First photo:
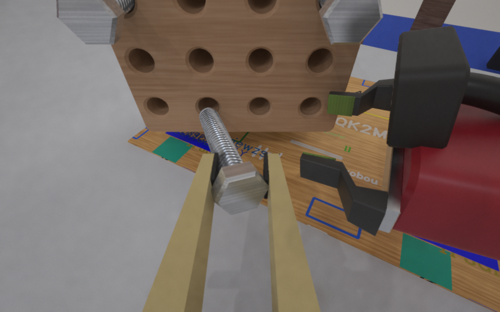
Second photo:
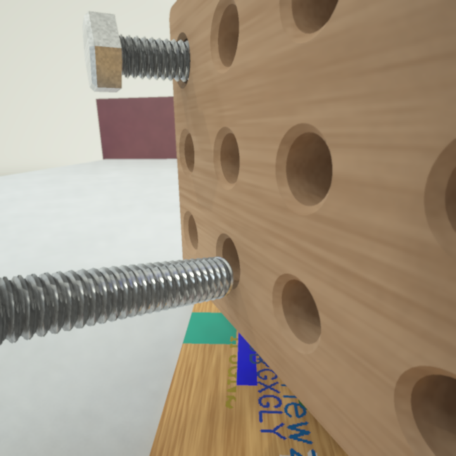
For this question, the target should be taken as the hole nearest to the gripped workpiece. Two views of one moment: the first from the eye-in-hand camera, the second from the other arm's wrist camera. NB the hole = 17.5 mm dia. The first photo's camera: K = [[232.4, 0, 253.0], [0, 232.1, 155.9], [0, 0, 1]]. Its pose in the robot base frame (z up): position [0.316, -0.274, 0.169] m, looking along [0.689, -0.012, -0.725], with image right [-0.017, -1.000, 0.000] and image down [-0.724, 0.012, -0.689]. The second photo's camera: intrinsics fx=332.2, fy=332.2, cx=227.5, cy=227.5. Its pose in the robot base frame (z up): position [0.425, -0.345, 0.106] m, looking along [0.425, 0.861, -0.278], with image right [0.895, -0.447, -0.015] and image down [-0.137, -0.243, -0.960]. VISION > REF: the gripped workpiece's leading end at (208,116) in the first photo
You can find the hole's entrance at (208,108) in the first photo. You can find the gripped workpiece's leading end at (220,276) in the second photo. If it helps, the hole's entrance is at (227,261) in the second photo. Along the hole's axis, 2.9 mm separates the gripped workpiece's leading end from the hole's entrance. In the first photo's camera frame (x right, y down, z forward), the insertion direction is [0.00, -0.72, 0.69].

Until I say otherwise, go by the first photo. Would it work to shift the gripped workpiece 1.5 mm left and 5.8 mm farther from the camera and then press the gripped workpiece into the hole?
No. That move goes the wrong way. Tilt the gripped workpiece's tail end 14° left and 18° farther from the camera, pivoting on its leading end. Shift the gripped workpiece 1.5 mm left and 5.8 mm closer to the camera. Then slide it straight in.
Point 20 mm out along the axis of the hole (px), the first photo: (204,123)
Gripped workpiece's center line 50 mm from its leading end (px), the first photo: (221,145)
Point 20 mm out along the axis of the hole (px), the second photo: (176,271)
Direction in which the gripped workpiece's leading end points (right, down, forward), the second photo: [0.70, 0.00, 0.72]
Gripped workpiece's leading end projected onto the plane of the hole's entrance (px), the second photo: (227,275)
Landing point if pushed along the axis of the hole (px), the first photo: (209,114)
